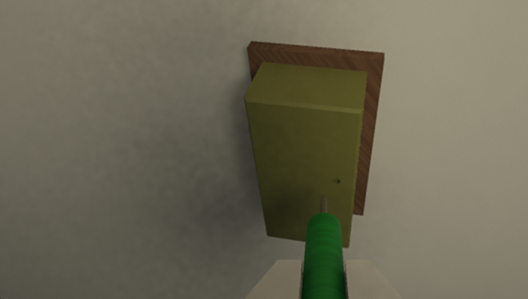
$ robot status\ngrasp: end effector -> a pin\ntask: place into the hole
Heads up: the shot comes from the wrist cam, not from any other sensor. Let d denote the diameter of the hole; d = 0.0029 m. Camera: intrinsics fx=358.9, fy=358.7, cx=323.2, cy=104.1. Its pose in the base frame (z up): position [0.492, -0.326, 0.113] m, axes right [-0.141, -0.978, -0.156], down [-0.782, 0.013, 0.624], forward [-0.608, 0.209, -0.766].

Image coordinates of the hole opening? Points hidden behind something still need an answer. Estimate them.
[336, 181]

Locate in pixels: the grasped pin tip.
[323, 193]

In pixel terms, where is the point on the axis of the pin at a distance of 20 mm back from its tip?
[323, 226]

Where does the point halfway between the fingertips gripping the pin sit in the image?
[323, 269]

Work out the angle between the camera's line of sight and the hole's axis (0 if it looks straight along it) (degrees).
51.4

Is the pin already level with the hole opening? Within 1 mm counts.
No

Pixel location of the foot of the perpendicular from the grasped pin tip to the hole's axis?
[333, 195]

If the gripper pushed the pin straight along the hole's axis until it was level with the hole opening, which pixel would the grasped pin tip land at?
[326, 179]

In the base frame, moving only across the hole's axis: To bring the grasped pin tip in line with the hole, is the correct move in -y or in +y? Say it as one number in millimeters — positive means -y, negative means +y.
4

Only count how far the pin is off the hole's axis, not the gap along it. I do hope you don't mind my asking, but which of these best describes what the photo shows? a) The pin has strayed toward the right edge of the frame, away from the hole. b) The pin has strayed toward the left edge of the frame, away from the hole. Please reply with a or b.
b

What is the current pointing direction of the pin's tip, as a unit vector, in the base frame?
[-0.38, 0.20, -0.90]

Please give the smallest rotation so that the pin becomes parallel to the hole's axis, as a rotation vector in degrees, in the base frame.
[-12, -23, 0]

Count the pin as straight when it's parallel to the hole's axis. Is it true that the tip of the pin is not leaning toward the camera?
Yes

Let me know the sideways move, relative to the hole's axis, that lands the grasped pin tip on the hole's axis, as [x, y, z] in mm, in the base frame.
[-0.9, -3.7, 0.0]
